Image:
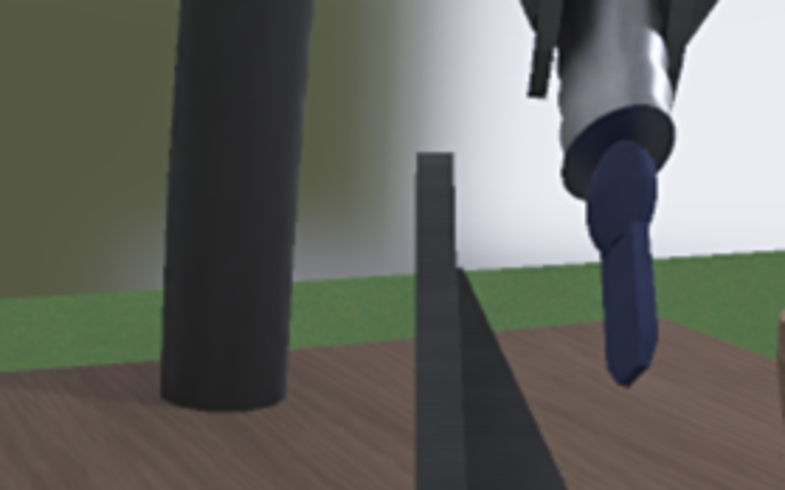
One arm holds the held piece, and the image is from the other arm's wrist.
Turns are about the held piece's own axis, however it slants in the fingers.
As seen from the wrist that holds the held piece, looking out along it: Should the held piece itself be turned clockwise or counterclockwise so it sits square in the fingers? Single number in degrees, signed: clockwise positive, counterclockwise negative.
19
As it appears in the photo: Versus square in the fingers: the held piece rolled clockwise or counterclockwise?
clockwise
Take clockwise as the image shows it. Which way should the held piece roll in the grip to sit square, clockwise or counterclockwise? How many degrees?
19° counterclockwise
